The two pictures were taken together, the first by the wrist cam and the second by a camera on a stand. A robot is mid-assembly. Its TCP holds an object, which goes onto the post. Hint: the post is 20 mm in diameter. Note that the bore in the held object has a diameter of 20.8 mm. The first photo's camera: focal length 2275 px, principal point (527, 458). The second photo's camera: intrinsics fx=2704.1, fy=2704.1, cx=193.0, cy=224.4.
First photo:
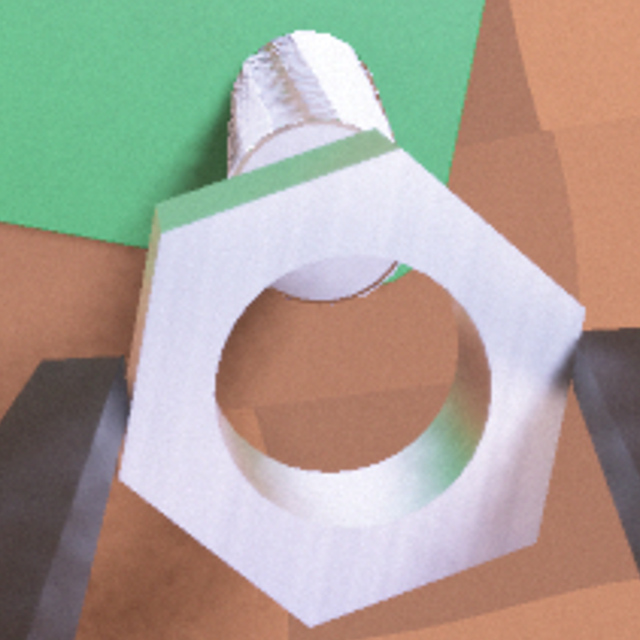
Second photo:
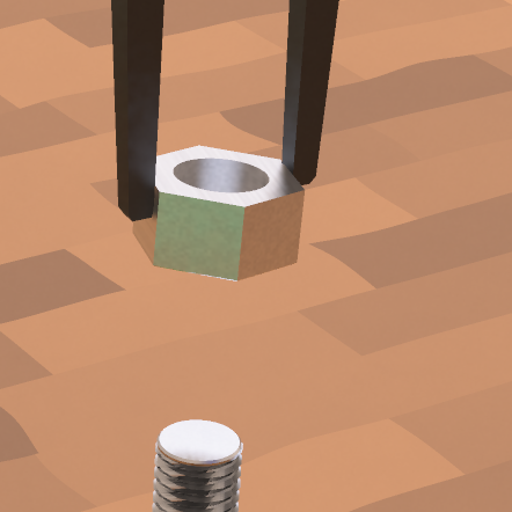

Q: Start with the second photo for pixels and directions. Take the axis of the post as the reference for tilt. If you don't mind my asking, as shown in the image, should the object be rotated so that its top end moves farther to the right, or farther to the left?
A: Its top end should move 2° farther to the left.
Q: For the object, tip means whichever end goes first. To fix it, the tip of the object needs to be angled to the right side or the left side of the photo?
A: It needs to be angled to the right side.
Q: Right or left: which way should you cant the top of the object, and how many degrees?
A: Left, 2 degrees
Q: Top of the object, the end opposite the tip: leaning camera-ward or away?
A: Away
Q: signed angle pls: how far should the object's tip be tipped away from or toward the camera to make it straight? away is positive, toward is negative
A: +5°
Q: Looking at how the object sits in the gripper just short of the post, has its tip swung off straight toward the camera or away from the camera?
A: Its tip has swung 5° toward the camera.
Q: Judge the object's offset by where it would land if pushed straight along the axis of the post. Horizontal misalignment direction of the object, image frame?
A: right
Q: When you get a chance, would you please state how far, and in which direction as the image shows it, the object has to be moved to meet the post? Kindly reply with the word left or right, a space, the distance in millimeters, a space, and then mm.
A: left 0.6 mm
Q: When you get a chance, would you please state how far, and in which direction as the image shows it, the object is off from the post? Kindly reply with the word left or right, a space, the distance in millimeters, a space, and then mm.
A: right 0.6 mm
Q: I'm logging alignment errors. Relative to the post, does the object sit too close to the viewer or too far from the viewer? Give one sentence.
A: It sits too close to the viewer.
